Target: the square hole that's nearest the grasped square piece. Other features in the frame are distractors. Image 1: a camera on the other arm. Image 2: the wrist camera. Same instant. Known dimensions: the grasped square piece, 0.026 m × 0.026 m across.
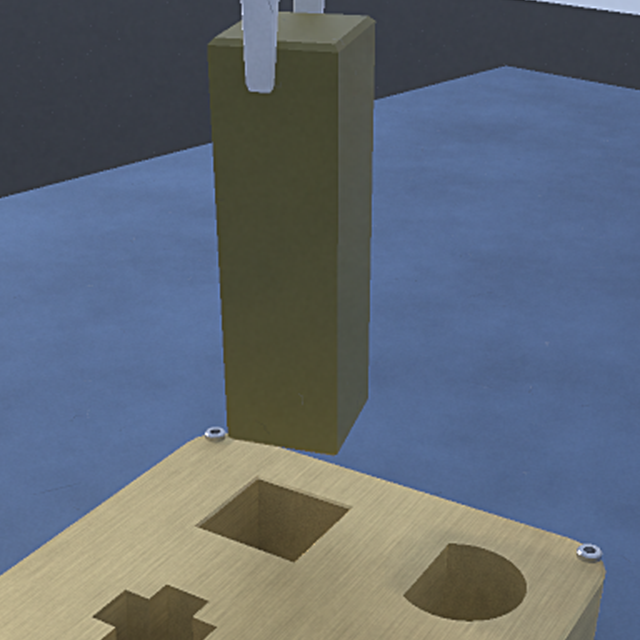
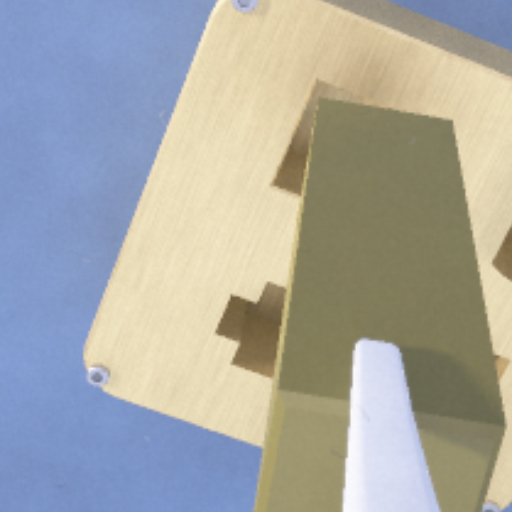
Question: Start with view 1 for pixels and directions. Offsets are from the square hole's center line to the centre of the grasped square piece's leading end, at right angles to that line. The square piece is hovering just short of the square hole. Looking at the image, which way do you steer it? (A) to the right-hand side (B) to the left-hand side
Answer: B

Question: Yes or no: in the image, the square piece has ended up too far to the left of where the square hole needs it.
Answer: No

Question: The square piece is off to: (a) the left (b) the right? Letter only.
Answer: b

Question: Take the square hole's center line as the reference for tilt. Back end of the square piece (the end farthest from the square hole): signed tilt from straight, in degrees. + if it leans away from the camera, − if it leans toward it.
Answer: -2°

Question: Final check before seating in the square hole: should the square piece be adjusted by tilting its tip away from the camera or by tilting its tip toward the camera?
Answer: It should be adjusted by tilting its tip 2° toward the camera.

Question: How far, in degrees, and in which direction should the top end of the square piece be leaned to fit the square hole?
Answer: 2° to the right

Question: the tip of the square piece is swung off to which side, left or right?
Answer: right

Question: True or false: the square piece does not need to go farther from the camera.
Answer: True

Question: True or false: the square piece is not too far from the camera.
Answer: False

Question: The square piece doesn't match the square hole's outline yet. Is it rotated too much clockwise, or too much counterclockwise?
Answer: It's rotated too much counterclockwise.
